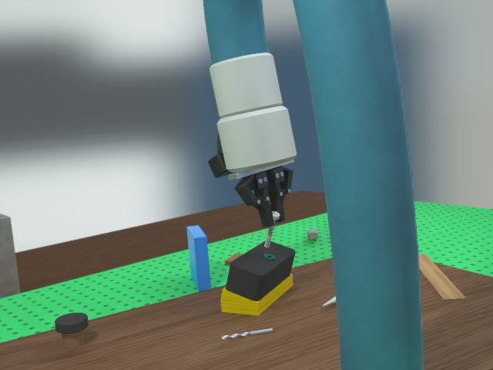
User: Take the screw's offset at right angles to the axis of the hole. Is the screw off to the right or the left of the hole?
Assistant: It's off to the left.

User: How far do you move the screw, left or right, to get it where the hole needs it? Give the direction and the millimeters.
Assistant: 5.7 mm right

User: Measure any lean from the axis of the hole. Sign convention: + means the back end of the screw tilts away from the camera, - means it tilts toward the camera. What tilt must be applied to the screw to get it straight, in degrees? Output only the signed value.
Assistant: +12.0

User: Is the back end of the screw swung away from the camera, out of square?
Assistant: No
